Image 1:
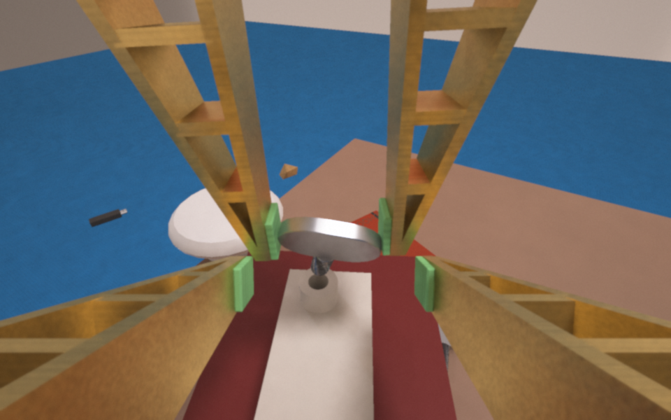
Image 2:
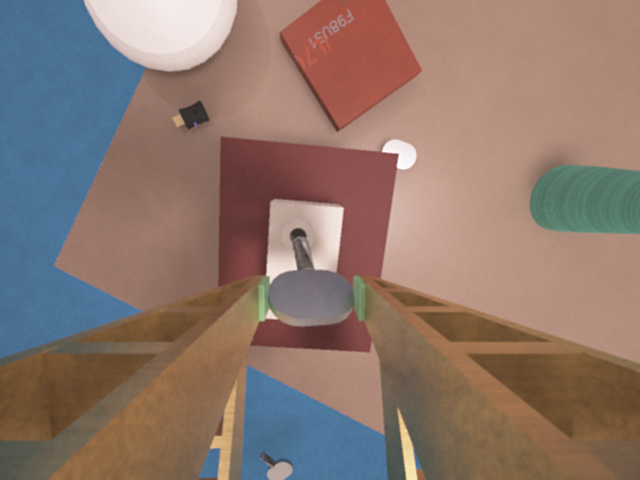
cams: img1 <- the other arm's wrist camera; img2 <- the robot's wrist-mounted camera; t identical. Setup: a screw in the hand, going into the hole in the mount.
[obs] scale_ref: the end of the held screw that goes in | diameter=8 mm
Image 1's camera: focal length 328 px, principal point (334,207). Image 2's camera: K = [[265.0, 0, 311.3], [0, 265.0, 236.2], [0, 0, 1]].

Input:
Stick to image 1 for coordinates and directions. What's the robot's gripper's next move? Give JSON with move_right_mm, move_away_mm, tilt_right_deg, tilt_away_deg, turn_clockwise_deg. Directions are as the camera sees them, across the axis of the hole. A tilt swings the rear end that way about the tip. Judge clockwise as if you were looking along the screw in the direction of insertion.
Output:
{"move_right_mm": -1.1, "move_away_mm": 1.0, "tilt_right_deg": -7, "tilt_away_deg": 28, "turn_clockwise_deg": 0}
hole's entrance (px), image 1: (318,281)
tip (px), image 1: (319,267)
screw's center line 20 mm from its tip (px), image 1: (325,253)
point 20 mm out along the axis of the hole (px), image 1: (316,249)
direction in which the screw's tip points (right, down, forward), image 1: [-0.14, 0.42, 0.90]
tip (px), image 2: (300,242)
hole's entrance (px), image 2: (298,236)
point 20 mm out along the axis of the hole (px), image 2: (297,245)
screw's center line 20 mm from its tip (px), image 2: (306,271)
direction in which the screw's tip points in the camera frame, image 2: [-0.17, -0.63, 0.76]
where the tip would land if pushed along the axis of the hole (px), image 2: (300,238)
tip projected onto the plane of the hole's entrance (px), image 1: (320,283)
